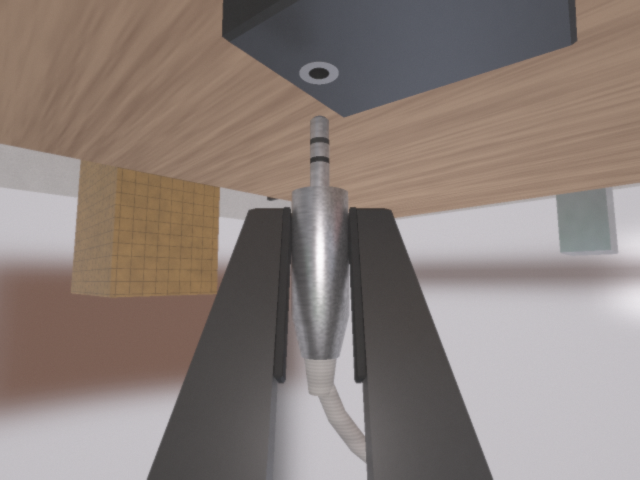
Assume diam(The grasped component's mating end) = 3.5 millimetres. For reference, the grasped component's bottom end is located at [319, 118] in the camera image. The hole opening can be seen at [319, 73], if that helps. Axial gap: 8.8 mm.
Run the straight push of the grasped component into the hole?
Yes. It's lined up and straight, so push it straight in.

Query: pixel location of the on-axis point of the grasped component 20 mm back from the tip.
[319, 226]

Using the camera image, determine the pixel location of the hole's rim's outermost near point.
[319, 67]

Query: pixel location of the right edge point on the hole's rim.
[329, 73]

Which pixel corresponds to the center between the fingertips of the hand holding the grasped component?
[320, 214]

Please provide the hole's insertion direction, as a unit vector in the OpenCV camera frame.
[0.00, -0.99, 0.11]

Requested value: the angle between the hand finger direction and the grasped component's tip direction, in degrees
22.5

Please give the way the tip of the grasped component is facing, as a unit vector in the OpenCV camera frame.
[0.00, -0.99, 0.11]

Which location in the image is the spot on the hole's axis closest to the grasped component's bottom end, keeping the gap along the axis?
[319, 118]

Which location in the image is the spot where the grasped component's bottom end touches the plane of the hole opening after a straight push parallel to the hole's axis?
[319, 73]

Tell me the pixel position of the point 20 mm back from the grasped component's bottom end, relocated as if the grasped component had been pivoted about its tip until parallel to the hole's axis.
[319, 226]
